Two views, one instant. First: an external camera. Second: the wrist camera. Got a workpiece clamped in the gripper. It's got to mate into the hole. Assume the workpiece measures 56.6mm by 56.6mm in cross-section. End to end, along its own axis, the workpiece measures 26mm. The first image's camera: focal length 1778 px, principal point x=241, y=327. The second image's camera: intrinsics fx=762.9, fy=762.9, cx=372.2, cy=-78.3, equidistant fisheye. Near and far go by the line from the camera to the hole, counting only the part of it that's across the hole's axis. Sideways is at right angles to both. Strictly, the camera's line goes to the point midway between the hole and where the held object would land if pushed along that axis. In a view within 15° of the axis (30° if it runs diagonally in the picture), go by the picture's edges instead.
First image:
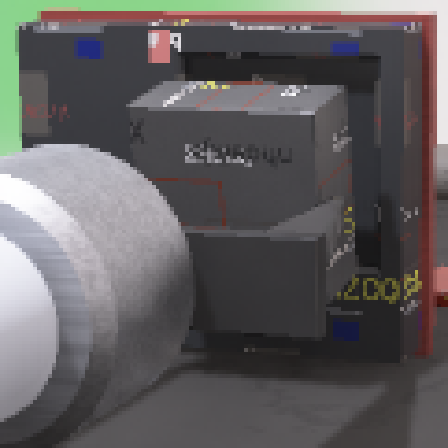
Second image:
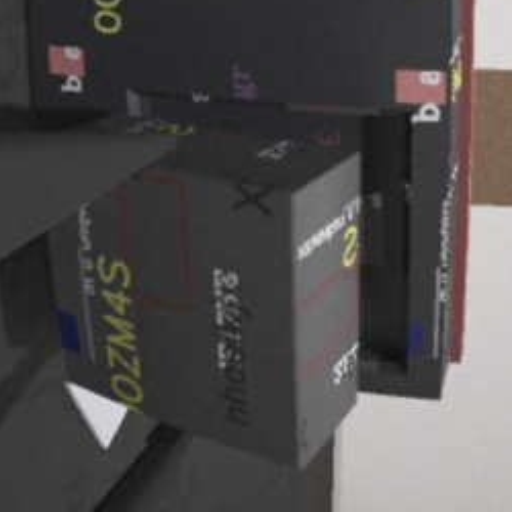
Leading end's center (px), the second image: x=234, y=259

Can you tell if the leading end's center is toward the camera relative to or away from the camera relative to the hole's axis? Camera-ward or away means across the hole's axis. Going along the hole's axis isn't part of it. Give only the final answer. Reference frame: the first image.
Away
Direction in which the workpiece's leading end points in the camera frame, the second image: [0.37, 0.02, 0.93]
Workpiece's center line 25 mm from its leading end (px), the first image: x=228, y=204
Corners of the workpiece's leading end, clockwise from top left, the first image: x=166, y=80, x=346, y=85, x=358, y=272, x=184, y=259

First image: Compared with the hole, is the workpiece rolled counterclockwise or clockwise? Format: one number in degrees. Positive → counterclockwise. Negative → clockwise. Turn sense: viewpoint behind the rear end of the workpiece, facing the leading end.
0
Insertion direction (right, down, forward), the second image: [0.20, -0.02, 0.98]

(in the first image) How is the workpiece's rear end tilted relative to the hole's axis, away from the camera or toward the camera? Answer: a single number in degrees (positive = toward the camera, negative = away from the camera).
-6

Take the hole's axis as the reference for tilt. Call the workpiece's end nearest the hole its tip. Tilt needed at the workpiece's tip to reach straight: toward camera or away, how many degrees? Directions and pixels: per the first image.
Away, 6°
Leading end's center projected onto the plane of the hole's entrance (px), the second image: x=254, y=237
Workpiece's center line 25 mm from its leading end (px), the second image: x=163, y=305
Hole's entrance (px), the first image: x=277, y=162
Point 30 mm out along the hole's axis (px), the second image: x=212, y=301
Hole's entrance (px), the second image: x=264, y=239
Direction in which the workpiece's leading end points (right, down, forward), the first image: [0.39, -0.39, 0.84]
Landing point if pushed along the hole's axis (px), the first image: x=276, y=170
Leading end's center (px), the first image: x=262, y=176

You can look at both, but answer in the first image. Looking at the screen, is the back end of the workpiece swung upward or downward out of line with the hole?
downward

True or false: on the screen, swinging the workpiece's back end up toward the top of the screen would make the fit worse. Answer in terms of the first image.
False

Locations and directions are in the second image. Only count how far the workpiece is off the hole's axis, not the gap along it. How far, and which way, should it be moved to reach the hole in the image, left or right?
2.2 mm right

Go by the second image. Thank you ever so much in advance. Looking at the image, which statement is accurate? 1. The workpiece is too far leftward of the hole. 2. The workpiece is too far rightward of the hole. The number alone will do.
1
